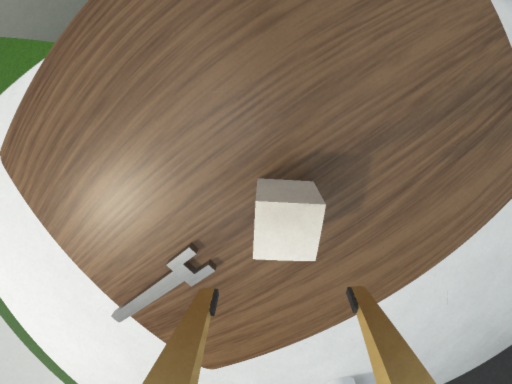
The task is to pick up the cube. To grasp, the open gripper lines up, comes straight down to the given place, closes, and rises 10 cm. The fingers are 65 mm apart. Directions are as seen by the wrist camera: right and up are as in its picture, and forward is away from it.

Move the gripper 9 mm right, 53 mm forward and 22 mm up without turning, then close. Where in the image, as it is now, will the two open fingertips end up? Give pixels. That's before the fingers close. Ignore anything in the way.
[241, 231] and [333, 230]

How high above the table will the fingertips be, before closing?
41 mm

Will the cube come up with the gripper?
Yes.

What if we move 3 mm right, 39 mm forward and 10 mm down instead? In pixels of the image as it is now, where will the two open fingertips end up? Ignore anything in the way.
[231, 283] and [329, 281]

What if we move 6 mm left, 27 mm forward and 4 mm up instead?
[214, 267] and [322, 267]

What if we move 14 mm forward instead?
[222, 281] and [338, 280]

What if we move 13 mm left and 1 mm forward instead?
[194, 289] and [321, 290]
